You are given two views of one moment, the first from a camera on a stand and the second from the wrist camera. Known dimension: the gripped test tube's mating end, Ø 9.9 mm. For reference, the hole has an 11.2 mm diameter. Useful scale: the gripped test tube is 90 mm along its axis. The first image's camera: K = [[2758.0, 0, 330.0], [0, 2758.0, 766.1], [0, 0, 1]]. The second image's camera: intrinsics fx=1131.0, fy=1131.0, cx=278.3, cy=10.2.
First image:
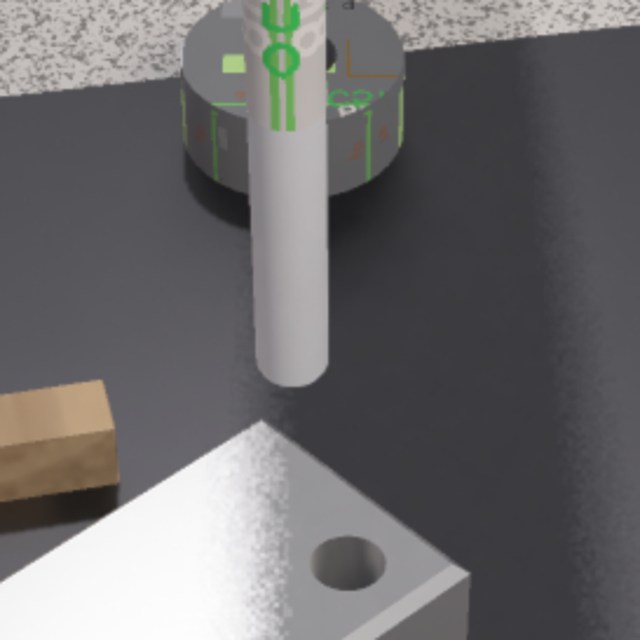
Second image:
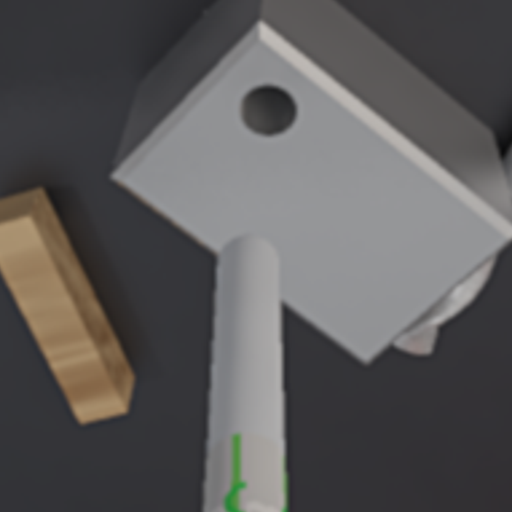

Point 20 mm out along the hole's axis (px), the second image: (263, 165)
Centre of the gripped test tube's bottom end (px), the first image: (292, 364)
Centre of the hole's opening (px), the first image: (347, 563)
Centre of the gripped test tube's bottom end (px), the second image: (248, 257)
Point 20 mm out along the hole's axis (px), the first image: (348, 463)
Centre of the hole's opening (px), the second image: (268, 110)
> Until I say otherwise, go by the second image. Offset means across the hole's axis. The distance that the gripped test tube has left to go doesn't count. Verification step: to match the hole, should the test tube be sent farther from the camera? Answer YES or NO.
NO
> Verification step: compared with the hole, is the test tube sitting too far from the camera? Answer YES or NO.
YES
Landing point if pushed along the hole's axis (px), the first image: (295, 549)
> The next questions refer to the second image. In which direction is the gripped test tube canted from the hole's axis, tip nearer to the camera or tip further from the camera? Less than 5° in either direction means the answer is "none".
none
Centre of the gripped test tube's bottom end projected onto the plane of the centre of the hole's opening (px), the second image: (258, 146)
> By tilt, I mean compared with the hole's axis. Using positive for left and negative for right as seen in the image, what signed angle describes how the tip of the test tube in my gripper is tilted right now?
3°
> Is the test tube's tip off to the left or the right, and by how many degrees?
The left, 3°
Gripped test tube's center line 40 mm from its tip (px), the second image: (246, 437)
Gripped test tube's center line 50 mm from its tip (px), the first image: (285, 68)
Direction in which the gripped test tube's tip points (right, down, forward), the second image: [-0.02, -0.39, 0.92]
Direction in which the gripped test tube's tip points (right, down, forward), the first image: [0.01, 0.61, 0.79]
